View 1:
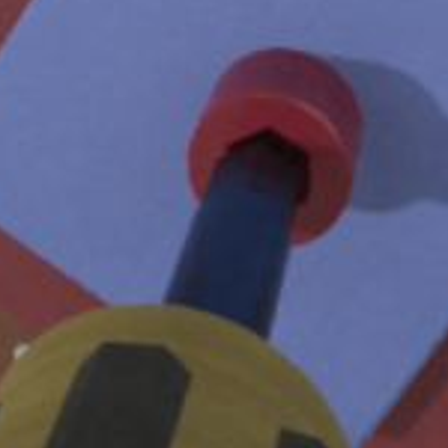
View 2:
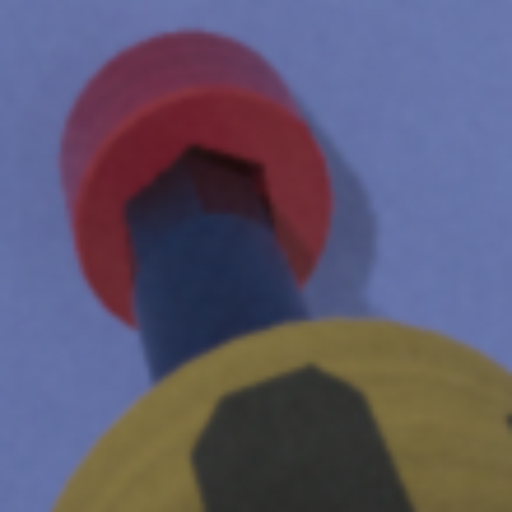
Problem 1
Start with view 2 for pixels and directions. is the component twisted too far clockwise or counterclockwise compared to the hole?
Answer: clockwise
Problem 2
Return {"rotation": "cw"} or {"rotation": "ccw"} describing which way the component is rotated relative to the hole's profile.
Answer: {"rotation": "cw"}
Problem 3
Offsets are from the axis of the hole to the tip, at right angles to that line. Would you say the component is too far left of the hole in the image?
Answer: Yes
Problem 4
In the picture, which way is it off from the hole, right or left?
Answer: left
